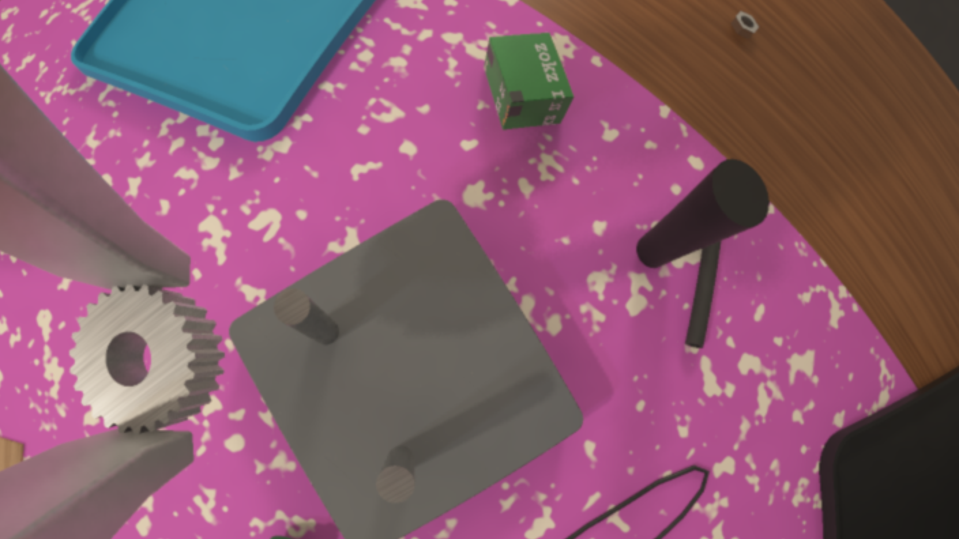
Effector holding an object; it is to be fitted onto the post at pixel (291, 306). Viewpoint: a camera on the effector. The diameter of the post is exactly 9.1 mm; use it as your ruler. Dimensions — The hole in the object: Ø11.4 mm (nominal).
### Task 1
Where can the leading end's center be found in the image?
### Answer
(164, 357)

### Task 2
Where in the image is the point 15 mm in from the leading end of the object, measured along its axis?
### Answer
(132, 358)

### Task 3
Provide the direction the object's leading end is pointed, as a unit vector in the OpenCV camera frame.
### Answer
[0.06, 0.02, 1.00]

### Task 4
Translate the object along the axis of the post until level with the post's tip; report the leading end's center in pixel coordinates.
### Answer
(185, 361)

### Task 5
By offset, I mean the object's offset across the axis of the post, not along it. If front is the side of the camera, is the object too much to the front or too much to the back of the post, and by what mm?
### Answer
Too much to the back, 22.2 mm.

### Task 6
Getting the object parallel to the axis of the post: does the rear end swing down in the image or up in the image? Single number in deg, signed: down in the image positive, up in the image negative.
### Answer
-5
